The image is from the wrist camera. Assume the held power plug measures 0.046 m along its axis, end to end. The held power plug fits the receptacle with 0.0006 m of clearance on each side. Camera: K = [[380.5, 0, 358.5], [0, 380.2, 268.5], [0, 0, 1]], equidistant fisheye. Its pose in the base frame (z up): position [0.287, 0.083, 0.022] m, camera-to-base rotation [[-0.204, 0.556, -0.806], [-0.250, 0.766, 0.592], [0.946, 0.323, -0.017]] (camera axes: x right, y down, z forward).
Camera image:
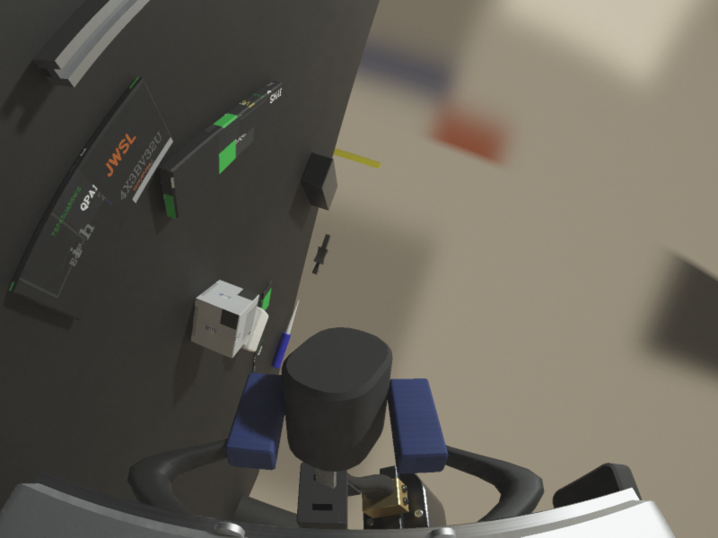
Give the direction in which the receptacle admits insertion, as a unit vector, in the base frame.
[0.00, 0.97, 0.23]
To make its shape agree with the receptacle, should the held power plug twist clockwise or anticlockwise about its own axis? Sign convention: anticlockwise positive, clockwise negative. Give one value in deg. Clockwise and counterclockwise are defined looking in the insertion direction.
+28
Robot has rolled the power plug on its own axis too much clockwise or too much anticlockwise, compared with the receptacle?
clockwise
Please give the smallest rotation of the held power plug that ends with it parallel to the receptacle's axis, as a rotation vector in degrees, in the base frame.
[-1, -3, 12]
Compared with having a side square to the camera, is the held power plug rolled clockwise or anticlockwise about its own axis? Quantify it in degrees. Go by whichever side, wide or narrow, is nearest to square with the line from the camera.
clockwise, 28 degrees
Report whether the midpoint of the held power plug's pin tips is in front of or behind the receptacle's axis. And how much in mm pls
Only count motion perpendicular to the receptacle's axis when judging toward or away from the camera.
in front, 3.1 mm
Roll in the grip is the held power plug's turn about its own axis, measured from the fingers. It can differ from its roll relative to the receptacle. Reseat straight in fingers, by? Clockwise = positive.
-28°
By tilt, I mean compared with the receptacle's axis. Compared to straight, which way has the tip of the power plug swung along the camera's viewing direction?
Toward the camera
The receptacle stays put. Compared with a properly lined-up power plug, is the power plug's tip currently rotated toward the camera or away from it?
The tip is rotated 12° toward the camera.
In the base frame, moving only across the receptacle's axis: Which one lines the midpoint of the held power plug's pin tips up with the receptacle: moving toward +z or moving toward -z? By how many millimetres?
-z, 5.9 mm
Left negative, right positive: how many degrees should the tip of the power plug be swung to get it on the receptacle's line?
3°
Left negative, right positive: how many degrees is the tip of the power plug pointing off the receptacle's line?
-3°
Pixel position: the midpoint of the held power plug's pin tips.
[336, 470]
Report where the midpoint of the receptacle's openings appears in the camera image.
[322, 492]
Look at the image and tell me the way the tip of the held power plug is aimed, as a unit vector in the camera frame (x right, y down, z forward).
[-0.05, 0.92, 0.39]
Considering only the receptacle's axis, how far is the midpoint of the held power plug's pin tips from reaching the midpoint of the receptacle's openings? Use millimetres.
26.6 mm
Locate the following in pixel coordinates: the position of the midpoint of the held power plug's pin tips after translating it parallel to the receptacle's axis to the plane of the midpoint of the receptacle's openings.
[337, 498]
